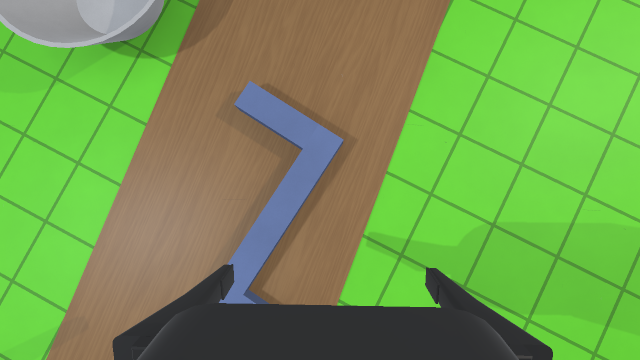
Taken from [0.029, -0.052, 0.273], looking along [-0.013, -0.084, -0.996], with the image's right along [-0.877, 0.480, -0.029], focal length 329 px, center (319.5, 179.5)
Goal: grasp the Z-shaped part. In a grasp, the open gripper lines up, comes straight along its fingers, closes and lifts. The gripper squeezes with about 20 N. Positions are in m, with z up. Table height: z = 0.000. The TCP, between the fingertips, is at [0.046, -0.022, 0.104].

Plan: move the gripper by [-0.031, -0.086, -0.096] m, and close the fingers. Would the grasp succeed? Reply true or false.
true

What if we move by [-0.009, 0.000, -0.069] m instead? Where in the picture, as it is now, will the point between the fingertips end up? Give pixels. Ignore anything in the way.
[340, 248]

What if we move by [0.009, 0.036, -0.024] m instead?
[345, 329]

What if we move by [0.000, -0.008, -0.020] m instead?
[321, 254]

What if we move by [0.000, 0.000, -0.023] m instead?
[329, 266]

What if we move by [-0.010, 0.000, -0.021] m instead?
[343, 258]

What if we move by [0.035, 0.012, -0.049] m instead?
[291, 301]

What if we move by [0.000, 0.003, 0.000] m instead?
[332, 280]

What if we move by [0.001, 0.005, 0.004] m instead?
[332, 286]
